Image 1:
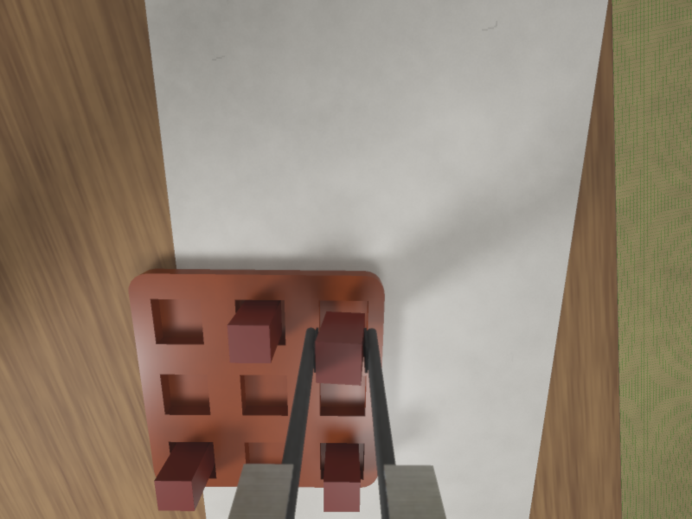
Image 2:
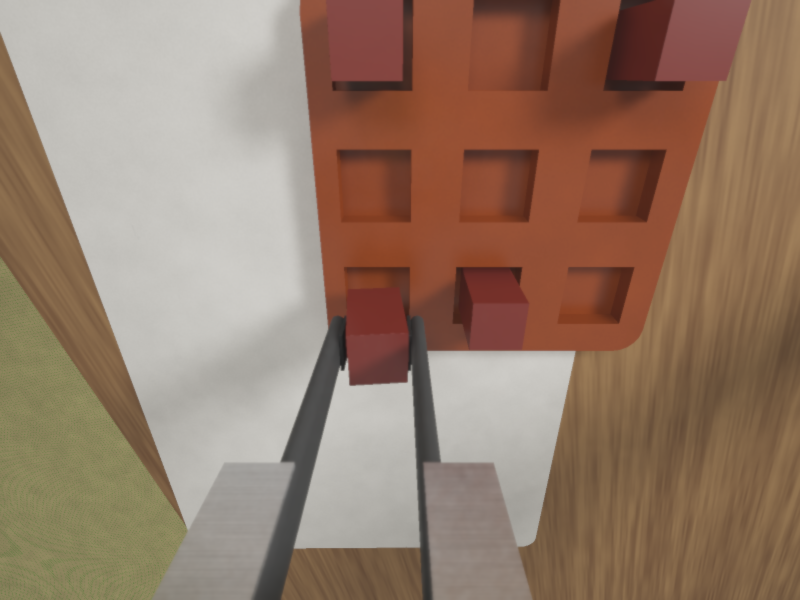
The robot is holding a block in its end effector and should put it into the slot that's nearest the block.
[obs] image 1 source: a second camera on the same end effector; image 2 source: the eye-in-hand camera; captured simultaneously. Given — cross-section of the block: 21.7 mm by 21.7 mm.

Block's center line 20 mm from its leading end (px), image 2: (376, 335)
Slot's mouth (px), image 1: (343, 323)
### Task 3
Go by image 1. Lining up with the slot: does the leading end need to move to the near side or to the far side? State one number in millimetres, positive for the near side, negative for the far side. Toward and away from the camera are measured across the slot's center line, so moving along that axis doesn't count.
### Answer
-1
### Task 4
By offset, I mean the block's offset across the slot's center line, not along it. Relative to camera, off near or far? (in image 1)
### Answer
Near
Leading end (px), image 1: (345, 330)
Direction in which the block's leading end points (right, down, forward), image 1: [0.09, -0.25, 0.96]
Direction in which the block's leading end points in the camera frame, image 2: [-0.09, -0.46, 0.88]
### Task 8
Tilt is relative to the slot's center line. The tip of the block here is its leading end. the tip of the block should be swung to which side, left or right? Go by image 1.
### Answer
left
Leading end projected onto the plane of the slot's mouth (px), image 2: (375, 298)
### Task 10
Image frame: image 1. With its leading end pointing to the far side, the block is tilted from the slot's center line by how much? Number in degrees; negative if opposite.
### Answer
0
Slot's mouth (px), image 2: (377, 296)
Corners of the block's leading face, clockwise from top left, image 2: (347, 289), (399, 287), (399, 330), (350, 333)
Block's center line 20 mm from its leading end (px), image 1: (341, 347)
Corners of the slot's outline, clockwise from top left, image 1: (318, 300), (368, 301), (367, 346), (319, 345)
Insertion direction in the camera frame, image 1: [0.00, -0.25, 0.97]
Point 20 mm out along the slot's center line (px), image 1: (343, 339)
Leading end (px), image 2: (374, 310)
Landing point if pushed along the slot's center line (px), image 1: (345, 321)
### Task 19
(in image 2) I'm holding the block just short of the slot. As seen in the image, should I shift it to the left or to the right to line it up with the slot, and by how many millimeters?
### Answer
To the right, 1 mm
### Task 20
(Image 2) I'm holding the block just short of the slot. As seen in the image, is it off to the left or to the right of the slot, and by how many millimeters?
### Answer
To the left, 1 mm
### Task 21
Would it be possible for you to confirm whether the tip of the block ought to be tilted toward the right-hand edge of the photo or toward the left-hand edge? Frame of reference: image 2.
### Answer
It ought to be tilted toward the right-hand edge.
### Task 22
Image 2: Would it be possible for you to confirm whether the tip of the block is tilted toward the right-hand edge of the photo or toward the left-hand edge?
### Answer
It is tilted toward the left-hand edge.
